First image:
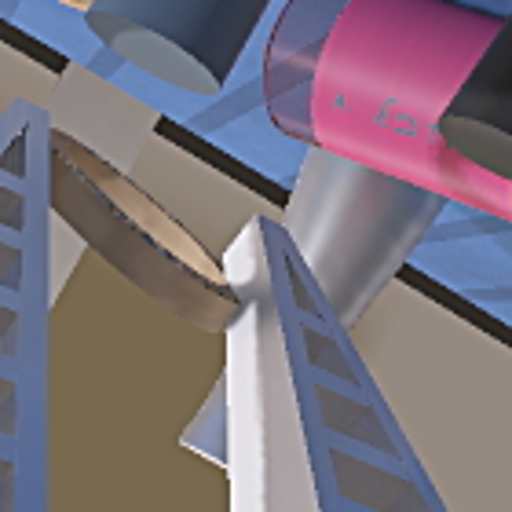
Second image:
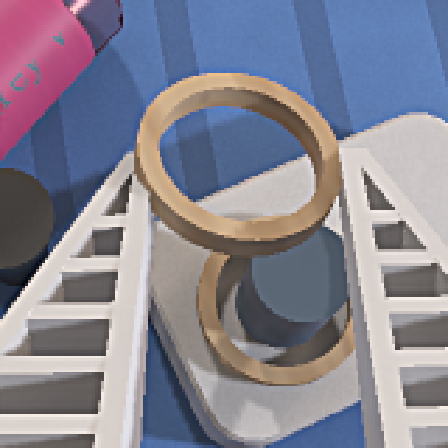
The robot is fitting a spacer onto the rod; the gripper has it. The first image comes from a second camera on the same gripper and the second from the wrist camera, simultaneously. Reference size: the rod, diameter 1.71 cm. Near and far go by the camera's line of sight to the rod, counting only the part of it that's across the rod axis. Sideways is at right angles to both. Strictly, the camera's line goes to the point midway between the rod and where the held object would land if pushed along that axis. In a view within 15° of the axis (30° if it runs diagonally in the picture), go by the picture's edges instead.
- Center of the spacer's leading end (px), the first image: (146, 213)
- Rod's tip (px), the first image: (151, 53)
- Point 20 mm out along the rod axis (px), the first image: (61, 209)
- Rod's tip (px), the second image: (304, 270)
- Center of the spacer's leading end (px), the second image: (235, 170)
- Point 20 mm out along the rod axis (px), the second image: (325, 240)
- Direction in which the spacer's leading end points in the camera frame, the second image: [-0.23, 0.55, 0.80]
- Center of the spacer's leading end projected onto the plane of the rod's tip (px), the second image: (227, 195)
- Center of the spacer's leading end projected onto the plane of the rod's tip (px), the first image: (199, 118)
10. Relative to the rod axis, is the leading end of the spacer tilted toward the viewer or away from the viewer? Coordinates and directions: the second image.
Toward
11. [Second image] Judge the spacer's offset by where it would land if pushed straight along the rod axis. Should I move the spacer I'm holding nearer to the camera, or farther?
I should move it nearer.
